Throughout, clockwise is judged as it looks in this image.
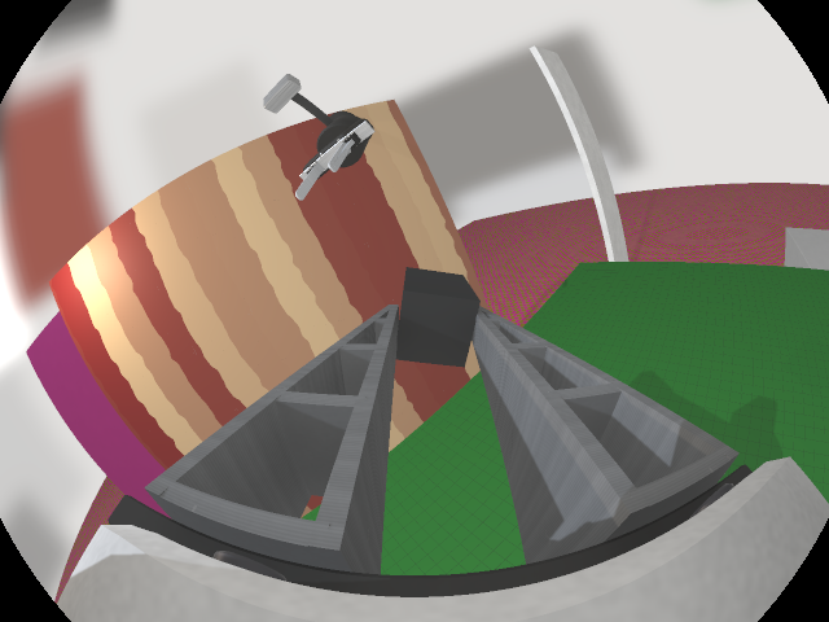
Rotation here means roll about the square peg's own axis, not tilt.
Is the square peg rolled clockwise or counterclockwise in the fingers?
clockwise
